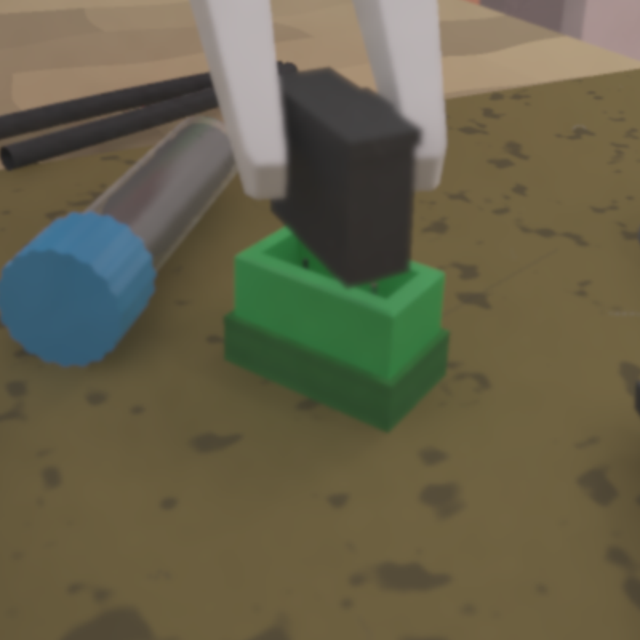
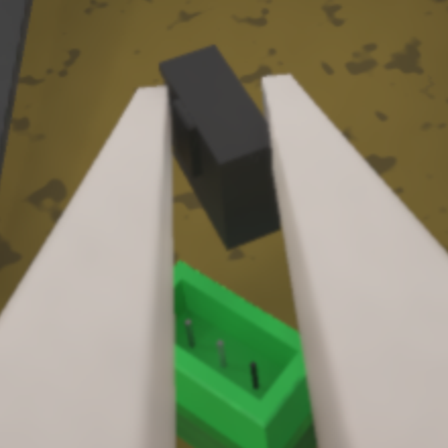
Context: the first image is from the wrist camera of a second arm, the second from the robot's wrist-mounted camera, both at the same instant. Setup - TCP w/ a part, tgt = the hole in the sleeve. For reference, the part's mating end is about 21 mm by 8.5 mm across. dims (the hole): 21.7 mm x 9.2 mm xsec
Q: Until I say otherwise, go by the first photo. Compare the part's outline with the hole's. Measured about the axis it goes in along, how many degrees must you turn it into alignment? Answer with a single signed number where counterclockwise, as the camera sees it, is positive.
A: +28.2 degrees
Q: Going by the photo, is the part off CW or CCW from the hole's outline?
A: It's off 28.2° CW.
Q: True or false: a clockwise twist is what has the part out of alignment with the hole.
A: True
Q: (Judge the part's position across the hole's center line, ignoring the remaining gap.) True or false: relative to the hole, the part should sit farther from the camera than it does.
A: True
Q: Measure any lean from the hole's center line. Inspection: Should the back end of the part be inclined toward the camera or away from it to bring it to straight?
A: The back end should be inclined 2.1° away from the camera.
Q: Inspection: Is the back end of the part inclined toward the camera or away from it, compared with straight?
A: The back end is inclined 2.1° toward the camera.
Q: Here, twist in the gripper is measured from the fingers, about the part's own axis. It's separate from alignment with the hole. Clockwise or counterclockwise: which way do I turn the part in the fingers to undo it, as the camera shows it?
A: clockwise
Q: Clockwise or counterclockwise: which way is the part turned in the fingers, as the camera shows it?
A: counterclockwise
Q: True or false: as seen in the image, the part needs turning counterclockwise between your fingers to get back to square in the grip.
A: False
